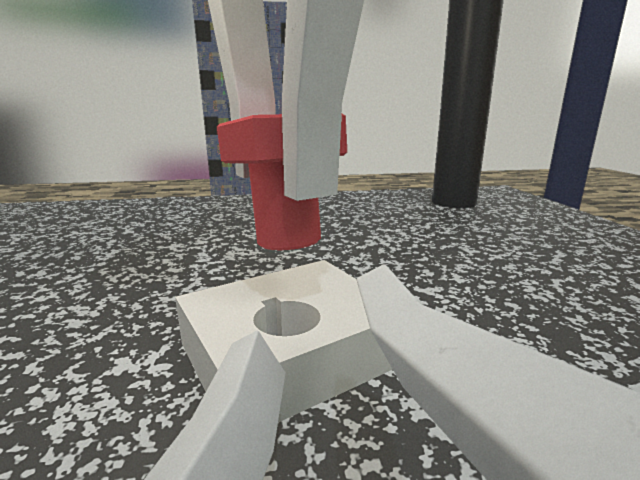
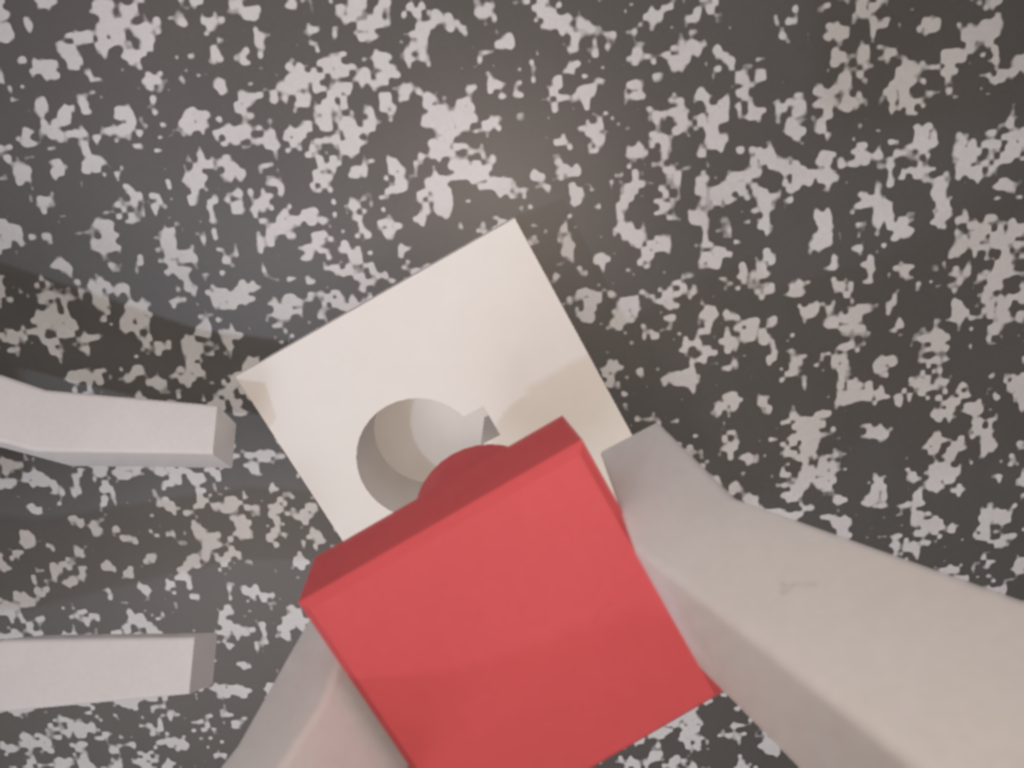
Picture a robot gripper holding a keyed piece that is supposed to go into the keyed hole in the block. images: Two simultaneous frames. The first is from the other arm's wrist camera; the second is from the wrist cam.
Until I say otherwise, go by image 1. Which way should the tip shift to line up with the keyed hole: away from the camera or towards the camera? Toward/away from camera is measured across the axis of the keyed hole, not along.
Towards
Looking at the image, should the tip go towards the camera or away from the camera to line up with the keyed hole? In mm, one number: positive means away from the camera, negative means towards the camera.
-13.7
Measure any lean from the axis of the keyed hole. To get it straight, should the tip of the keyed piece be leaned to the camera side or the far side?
Lean it 6.2° to the far side.
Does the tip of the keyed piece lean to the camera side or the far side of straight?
It leans to the camera side, by 6.2°.
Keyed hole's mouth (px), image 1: (287, 317)
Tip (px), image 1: (289, 242)
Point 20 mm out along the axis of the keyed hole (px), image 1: (285, 265)
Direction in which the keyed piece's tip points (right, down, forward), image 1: [0.07, 0.97, 0.24]
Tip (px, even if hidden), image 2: (488, 513)
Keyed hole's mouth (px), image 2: (419, 459)
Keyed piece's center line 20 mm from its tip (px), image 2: (499, 563)
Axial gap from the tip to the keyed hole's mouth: 23.3 mm
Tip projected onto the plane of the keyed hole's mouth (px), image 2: (492, 465)
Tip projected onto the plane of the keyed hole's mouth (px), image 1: (291, 298)
